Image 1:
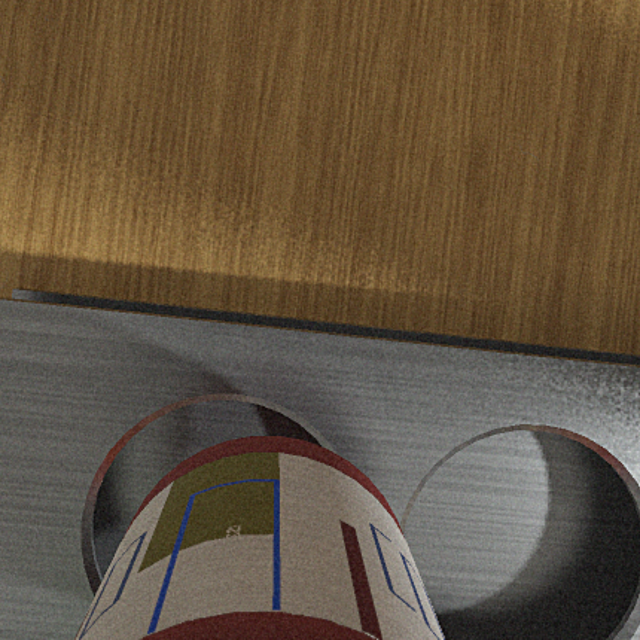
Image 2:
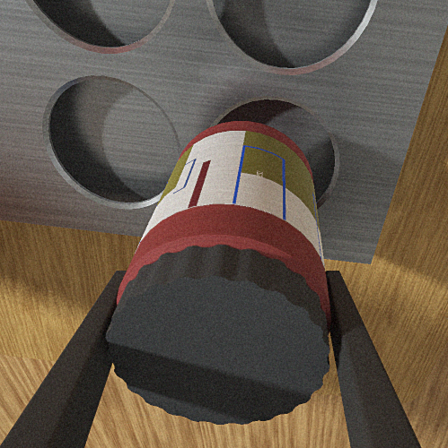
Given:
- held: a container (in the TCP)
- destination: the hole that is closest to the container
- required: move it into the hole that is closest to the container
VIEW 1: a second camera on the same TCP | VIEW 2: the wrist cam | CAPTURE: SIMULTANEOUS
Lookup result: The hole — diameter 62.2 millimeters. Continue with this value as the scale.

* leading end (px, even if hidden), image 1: [264, 577]
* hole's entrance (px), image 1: [221, 532]
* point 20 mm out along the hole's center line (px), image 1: [217, 575]
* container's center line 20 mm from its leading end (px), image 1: [262, 633]
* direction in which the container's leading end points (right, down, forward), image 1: [-0.03, 0.01, 1.00]
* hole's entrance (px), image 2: [269, 167]
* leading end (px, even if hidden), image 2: [243, 187]
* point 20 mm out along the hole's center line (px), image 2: [266, 186]
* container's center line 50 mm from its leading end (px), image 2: [233, 255]
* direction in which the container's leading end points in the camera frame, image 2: [0.04, -0.60, 0.80]
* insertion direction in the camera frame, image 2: [0.07, -0.59, 0.80]
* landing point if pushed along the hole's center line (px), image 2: [248, 167]
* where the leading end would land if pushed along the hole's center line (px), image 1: [263, 531]
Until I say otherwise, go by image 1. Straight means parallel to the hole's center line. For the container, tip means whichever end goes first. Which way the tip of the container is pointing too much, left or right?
It points too much to the right.
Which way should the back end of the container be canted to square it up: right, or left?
It should be canted right.
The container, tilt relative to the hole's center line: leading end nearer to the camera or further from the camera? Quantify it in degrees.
further, 0.3°
